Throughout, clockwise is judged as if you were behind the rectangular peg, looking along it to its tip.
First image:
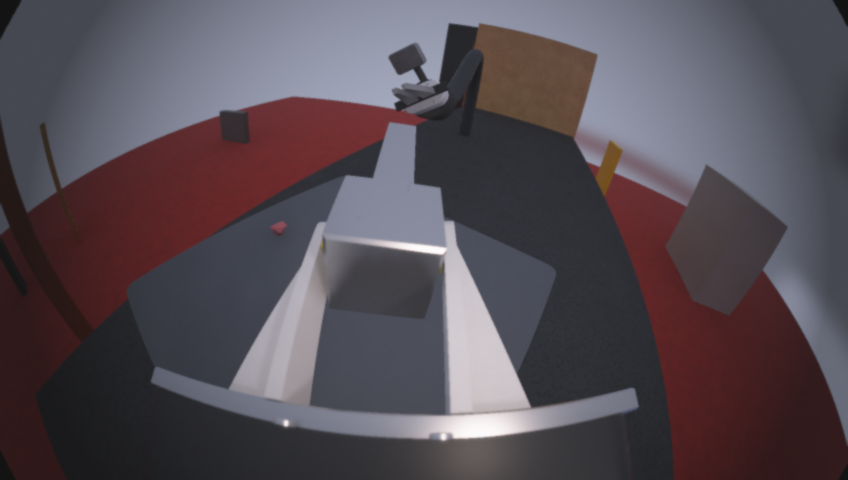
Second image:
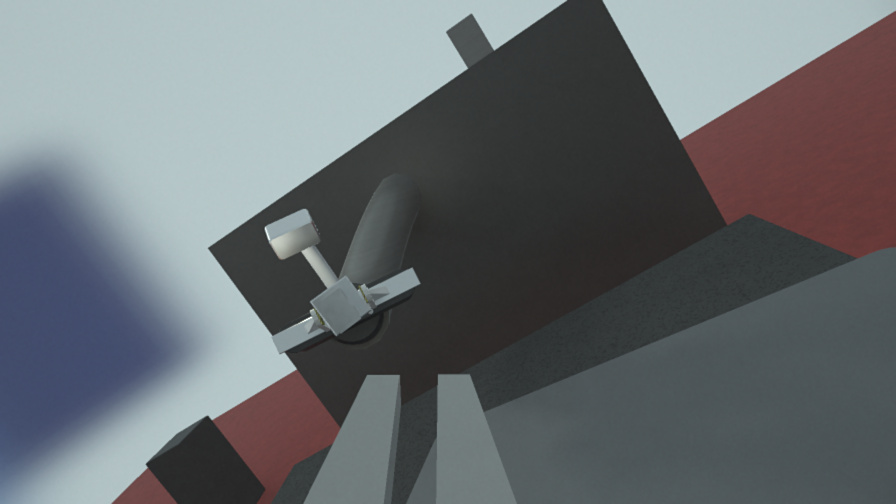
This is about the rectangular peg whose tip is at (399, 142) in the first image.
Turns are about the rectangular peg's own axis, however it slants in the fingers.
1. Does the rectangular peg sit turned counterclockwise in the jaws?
No
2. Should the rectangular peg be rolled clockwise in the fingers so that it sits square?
No
